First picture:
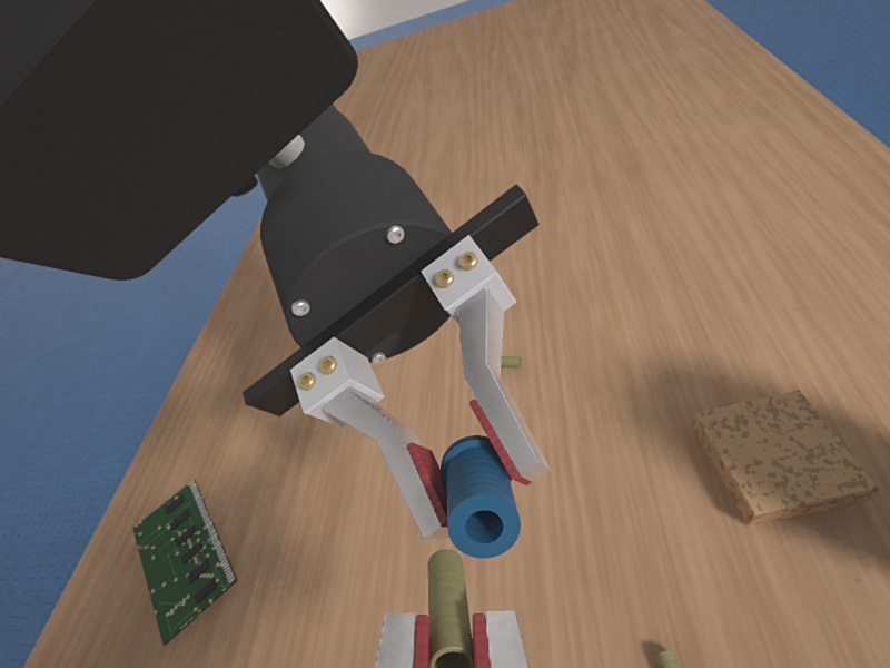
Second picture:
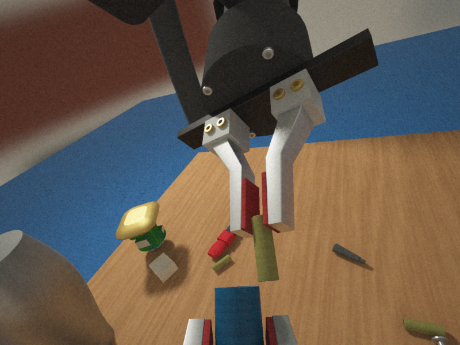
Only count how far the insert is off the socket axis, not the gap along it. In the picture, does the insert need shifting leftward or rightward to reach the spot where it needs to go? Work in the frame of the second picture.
It needs shifting leftward.
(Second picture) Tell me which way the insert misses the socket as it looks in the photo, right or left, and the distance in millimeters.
Right, 11 millimeters
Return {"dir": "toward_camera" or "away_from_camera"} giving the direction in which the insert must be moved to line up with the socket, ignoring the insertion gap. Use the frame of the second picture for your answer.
{"dir": "toward_camera"}
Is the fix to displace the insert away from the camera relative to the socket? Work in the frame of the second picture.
No
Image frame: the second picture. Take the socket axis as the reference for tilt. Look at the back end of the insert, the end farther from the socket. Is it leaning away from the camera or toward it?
Away
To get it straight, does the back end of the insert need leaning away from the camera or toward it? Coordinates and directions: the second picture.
Toward the camera
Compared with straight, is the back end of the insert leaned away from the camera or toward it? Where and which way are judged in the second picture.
Away from the camera
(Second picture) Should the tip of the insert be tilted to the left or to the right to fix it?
The tip should be tilted to the left.
